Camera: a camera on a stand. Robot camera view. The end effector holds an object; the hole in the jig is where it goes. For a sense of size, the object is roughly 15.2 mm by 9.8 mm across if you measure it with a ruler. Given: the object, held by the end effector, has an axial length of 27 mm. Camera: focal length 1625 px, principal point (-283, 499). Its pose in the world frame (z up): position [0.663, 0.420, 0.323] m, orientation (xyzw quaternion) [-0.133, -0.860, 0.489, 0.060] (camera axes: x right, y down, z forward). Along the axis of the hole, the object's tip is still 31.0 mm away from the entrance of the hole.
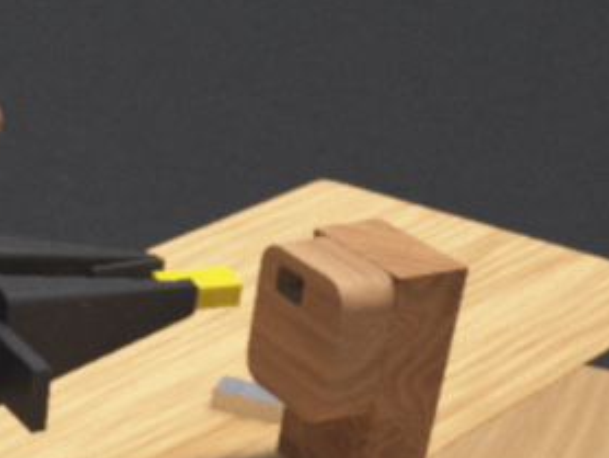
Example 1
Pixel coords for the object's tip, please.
(232, 286)
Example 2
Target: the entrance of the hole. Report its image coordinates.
(289, 285)
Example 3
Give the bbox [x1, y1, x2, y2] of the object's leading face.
[220, 264, 243, 308]
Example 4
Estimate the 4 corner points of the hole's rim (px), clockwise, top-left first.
(279, 262), (305, 279), (300, 308), (274, 290)
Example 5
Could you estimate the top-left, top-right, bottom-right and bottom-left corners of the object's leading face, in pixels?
(224, 264), (243, 281), (239, 308), (220, 290)
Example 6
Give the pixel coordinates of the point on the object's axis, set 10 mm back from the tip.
(204, 288)
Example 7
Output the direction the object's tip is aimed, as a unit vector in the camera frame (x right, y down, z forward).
[0.99, -0.10, 0.12]
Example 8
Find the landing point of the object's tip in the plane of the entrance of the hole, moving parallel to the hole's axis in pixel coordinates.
(309, 273)
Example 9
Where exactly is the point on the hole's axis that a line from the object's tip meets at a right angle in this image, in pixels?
(213, 297)
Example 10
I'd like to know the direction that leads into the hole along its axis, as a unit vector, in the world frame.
[-1.00, 0.00, 0.00]
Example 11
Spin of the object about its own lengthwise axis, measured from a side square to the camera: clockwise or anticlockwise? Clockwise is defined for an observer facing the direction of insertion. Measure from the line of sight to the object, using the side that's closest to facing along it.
Clockwise
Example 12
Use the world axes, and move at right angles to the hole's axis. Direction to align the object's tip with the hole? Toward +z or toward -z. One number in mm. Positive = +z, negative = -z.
-8.5
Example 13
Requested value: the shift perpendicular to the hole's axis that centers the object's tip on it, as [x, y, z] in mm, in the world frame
[0.0, -10.0, -8.5]
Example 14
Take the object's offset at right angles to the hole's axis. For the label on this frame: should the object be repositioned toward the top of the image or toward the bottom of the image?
Bottom
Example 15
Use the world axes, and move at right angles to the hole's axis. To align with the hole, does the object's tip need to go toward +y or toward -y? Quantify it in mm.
10.0 mm -y
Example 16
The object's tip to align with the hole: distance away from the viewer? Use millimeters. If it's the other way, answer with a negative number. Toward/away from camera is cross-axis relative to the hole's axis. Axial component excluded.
12.8
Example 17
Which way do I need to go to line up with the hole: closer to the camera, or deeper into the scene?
Deeper into the scene.
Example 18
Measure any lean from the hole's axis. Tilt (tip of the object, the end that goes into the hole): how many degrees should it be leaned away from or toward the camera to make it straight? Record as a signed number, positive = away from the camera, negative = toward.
7°
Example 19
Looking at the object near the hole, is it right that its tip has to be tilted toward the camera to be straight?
No
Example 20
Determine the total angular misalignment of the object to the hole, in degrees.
8
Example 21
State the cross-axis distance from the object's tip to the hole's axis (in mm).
13.1
